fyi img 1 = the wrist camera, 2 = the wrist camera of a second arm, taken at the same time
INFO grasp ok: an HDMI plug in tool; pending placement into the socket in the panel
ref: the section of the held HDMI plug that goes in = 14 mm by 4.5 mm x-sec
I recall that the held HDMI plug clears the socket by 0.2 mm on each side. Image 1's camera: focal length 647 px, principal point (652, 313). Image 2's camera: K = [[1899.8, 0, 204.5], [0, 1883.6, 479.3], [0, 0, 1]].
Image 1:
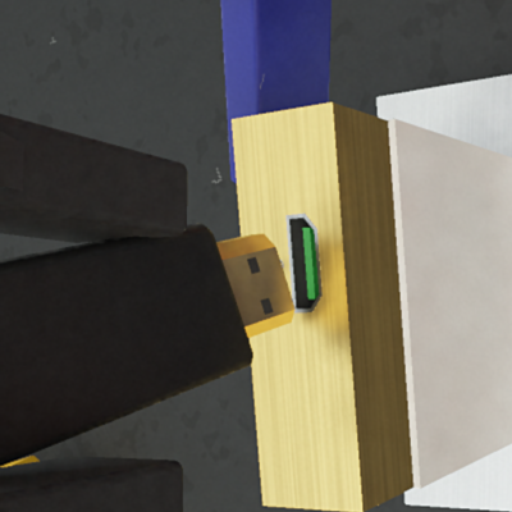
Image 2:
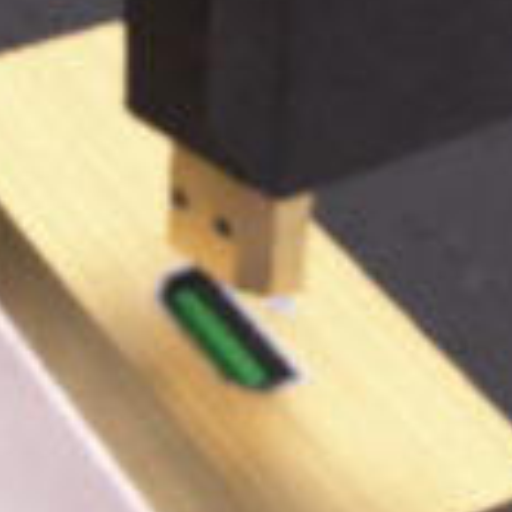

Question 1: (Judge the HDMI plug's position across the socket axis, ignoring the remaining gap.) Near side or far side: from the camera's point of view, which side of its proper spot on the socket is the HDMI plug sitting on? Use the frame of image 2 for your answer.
Far side

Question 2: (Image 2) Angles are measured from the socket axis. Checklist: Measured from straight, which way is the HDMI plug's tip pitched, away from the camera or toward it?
The tip is pitched 17° toward the camera.

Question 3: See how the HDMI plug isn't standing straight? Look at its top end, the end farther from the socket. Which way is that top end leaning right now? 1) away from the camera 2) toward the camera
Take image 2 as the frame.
1
